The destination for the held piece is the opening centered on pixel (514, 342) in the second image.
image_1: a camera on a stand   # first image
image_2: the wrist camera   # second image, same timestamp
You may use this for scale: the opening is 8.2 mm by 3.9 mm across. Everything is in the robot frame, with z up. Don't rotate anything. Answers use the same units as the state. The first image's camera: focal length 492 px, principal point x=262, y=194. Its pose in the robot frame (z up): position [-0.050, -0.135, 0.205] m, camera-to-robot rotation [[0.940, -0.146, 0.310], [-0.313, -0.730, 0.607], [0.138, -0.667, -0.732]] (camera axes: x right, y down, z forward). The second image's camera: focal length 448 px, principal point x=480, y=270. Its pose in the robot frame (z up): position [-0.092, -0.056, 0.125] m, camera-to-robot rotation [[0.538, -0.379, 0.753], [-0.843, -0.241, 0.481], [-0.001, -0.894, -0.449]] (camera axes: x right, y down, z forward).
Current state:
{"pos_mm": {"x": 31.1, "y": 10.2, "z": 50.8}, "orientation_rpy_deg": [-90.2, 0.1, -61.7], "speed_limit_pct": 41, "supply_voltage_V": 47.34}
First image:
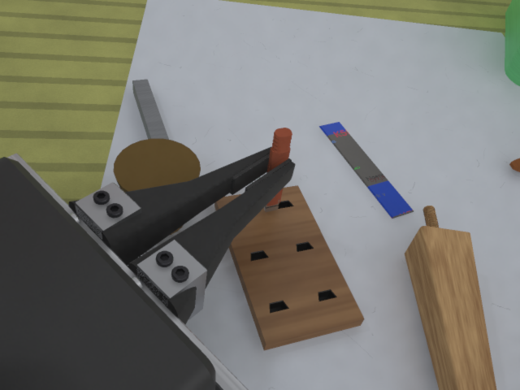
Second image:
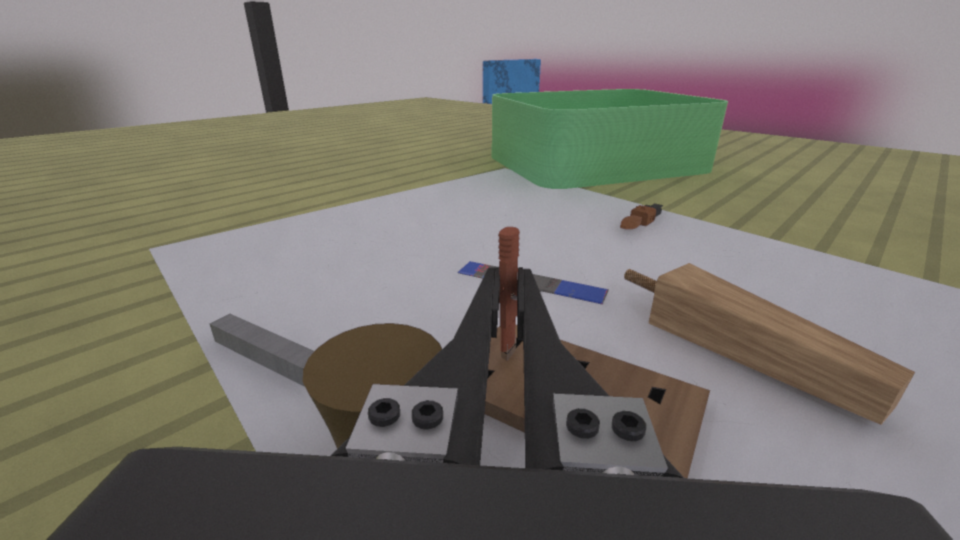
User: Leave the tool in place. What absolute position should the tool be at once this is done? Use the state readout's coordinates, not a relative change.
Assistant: {"x": 31.1, "y": 10.2, "z": 50.8}

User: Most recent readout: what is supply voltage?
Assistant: 47.34 V
